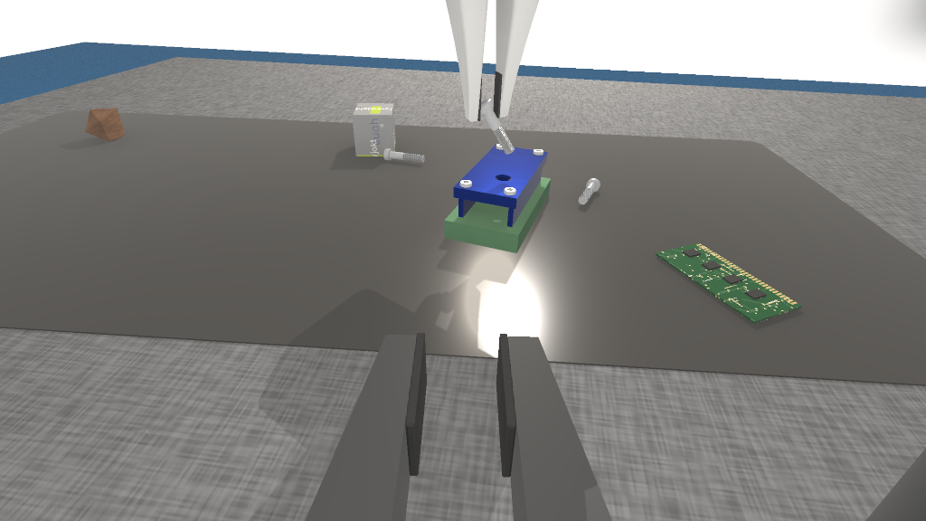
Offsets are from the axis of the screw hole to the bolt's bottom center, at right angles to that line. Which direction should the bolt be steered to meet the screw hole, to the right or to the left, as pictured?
It should be steered to the left.

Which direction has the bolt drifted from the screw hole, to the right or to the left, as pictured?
It has drifted to the right.

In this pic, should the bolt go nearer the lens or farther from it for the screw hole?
Nearer

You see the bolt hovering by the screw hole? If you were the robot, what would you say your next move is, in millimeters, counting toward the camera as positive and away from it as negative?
+5.2 mm

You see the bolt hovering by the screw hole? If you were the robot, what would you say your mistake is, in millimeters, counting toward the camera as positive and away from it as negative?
-5.2 mm

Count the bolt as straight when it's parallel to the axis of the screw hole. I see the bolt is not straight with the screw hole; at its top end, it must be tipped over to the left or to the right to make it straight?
It must be tipped to the right.

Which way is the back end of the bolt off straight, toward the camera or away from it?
Toward the camera, by 7°.

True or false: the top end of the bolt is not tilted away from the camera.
True
